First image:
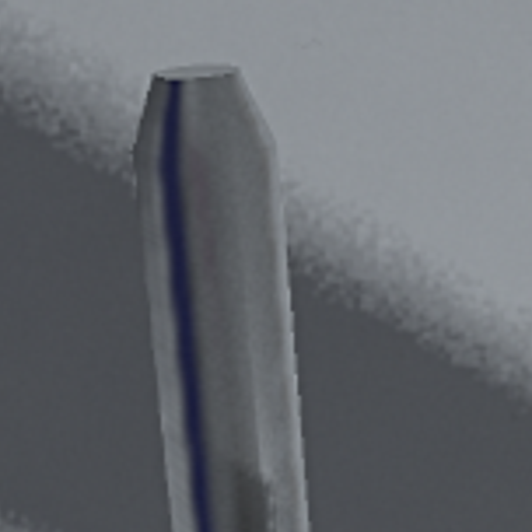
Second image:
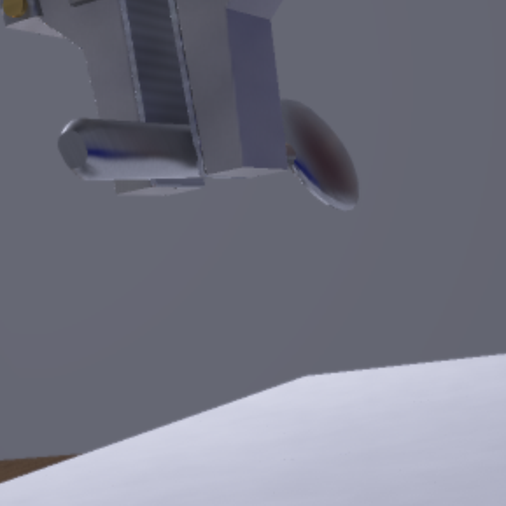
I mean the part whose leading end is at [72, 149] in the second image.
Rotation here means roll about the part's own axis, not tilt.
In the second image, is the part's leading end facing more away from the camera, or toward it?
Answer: toward
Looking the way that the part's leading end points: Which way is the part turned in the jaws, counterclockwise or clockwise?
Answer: clockwise
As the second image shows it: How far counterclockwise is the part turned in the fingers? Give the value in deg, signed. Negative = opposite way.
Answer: 17
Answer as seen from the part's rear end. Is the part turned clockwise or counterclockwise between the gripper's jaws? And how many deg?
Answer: 17° clockwise
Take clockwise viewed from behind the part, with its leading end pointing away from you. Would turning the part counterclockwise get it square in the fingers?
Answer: yes
